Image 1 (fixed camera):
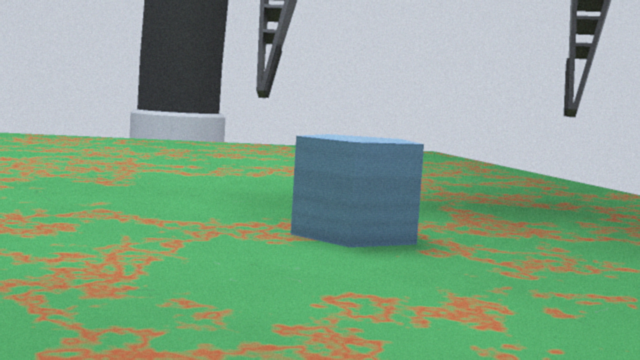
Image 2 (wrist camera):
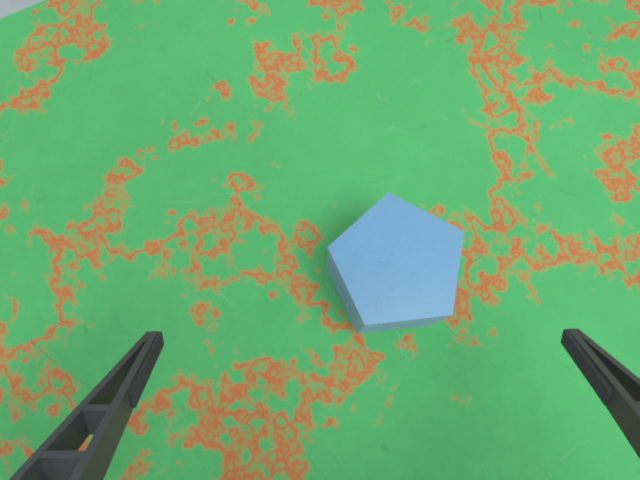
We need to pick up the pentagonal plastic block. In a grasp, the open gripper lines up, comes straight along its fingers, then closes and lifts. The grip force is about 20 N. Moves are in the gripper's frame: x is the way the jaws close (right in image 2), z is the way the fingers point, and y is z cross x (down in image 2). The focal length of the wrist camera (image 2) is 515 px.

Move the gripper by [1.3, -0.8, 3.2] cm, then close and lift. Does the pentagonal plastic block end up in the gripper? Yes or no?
Yes
